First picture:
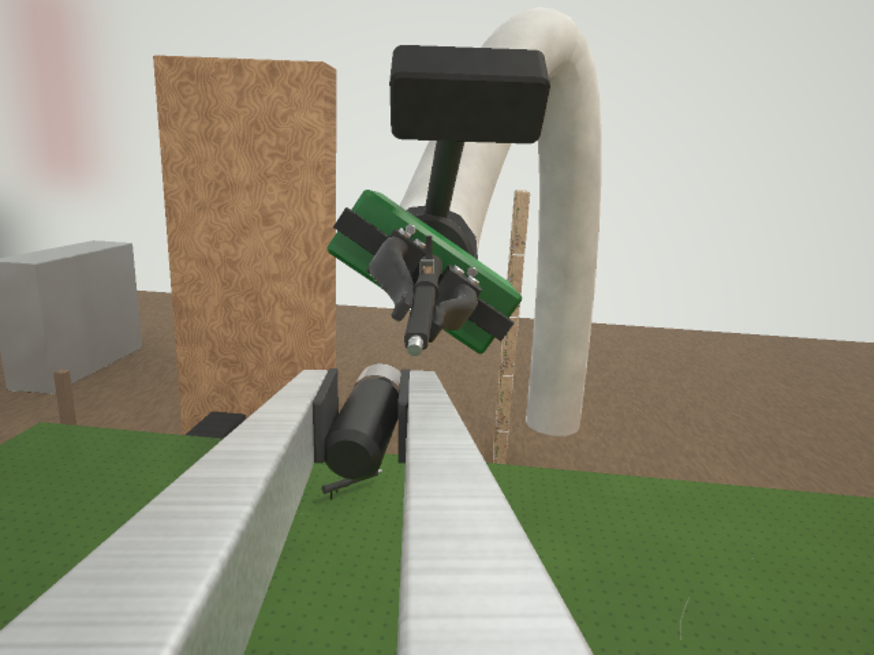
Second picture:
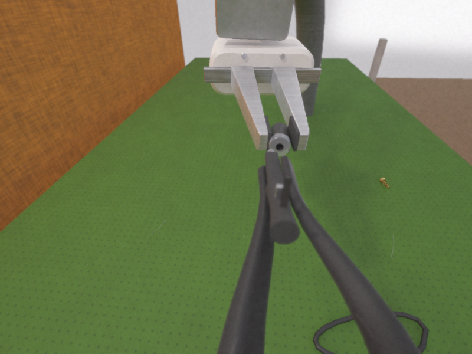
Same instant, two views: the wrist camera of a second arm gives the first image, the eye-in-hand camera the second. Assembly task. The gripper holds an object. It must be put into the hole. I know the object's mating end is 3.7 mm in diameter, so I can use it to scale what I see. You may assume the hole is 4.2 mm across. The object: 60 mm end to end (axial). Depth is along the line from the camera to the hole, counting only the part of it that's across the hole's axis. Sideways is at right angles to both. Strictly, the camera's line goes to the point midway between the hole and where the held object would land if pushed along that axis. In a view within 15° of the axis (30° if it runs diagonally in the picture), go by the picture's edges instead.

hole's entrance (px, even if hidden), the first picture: (383, 385)
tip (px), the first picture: (414, 350)
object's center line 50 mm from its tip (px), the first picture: (428, 276)
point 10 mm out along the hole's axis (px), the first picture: (392, 365)
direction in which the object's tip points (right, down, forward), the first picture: [-0.06, 0.44, -0.90]
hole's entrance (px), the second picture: (279, 147)
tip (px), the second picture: (270, 152)
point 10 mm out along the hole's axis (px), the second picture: (279, 154)
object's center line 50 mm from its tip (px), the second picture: (280, 211)
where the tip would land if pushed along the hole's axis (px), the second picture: (271, 142)
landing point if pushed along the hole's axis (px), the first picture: (403, 377)

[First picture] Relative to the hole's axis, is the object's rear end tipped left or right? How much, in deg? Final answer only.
left, 5 deg

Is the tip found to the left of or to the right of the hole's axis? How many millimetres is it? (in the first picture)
right, 3 mm

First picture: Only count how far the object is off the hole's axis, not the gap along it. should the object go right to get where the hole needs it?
no

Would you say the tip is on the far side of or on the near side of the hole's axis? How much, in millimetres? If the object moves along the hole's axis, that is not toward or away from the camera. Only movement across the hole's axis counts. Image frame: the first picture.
near side, 4 mm

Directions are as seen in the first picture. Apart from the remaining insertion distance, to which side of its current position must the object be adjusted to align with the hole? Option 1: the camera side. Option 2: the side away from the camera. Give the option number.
2

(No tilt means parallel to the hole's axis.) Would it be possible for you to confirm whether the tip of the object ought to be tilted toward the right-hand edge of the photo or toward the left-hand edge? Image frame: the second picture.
It ought to be tilted toward the right-hand edge.
